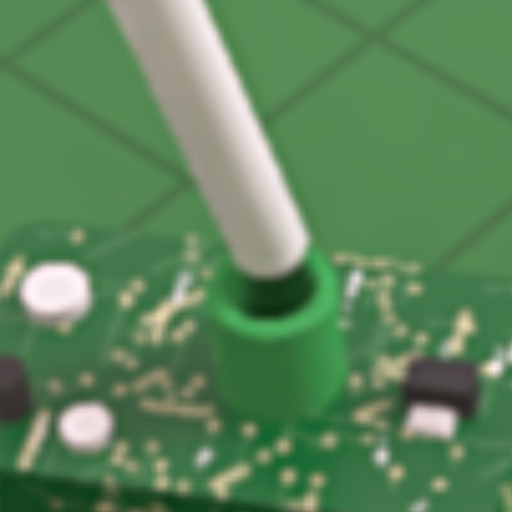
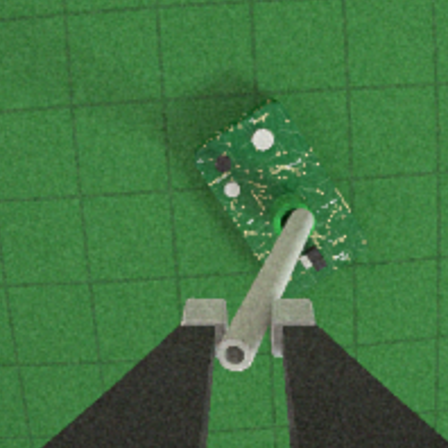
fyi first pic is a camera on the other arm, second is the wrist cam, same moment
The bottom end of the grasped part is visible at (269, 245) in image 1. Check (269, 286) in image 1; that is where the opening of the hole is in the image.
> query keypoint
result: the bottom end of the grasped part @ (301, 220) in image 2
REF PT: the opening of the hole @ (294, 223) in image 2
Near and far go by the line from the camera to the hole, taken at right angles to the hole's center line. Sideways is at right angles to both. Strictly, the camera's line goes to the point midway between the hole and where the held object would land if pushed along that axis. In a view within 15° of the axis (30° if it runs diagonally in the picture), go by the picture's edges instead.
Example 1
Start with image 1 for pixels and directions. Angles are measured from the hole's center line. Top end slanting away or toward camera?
toward

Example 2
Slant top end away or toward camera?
away

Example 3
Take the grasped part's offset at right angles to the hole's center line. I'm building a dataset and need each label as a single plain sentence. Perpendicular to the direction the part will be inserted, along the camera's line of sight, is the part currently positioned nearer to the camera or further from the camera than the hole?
It is positioned further from the camera.

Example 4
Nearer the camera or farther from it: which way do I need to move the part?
Nearer the camera.

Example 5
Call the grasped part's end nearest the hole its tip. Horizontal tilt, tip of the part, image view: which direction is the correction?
Left

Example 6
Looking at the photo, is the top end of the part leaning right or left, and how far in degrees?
Left, 10°
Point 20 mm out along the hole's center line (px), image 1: (250, 151)
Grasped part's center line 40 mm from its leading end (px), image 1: (166, 24)
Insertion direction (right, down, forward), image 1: [0.03, 0.64, 0.77]
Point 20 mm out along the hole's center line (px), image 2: (300, 239)
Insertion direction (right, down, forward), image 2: [-0.04, -0.17, 0.98]
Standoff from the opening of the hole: 3 mm
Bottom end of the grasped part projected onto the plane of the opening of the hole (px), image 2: (300, 217)
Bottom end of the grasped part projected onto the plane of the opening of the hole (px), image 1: (272, 267)

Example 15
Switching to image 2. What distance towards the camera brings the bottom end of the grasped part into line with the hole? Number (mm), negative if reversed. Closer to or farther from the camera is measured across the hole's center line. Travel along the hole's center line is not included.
-1

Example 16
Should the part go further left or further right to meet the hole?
left

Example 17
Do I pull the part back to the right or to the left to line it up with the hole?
left
